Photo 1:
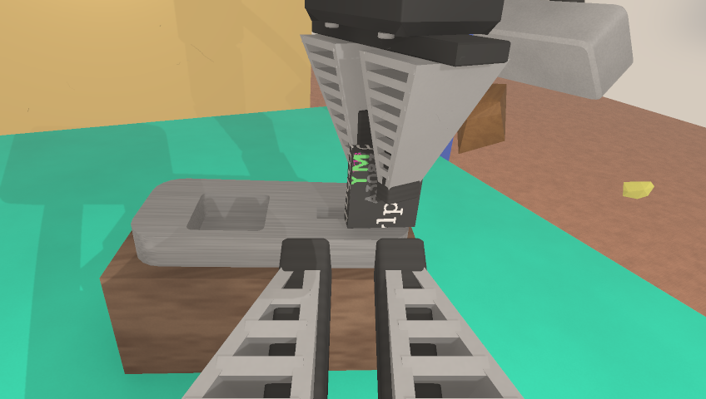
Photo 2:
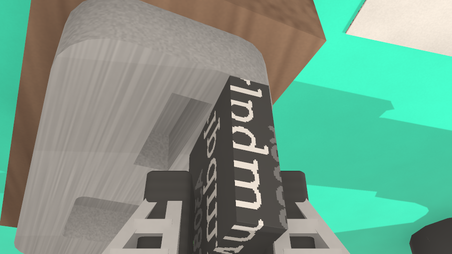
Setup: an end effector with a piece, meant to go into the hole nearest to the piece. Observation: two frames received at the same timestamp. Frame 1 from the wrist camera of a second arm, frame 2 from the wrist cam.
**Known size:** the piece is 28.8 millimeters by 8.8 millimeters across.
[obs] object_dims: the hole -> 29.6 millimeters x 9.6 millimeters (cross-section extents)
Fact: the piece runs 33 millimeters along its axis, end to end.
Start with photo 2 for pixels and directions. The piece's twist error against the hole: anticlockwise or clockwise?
The twist error is anticlockwise.
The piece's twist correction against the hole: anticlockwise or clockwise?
The twist correction is clockwise.
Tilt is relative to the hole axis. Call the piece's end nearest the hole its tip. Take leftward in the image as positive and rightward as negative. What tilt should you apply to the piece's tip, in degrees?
1.8°
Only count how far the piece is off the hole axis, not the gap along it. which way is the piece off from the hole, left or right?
right
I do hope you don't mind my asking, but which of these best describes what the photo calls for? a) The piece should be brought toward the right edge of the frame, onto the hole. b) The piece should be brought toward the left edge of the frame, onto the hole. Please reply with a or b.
b
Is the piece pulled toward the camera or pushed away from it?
pulled
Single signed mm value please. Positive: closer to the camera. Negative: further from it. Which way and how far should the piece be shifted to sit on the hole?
-6.8
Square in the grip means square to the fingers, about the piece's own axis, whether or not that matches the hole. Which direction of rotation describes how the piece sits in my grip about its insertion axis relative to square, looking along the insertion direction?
Clockwise
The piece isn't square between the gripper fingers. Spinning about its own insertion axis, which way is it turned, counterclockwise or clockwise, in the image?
clockwise
